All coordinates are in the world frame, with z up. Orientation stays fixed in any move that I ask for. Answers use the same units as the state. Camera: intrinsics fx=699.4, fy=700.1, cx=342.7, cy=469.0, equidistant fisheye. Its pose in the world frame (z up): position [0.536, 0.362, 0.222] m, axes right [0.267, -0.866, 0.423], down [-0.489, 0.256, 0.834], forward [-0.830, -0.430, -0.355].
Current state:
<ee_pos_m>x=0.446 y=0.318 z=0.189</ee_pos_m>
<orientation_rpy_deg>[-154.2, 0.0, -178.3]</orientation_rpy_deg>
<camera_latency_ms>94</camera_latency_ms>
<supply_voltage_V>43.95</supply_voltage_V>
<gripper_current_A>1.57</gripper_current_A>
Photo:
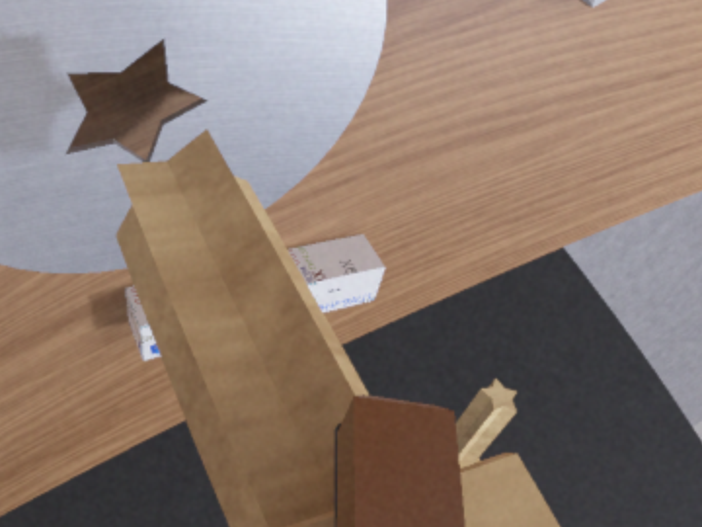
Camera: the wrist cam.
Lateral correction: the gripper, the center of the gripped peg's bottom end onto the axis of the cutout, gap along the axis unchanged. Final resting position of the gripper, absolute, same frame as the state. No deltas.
x=0.445 y=0.319 z=0.189

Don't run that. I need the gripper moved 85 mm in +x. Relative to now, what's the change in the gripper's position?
x=0.085 y=0.000 z=0.000
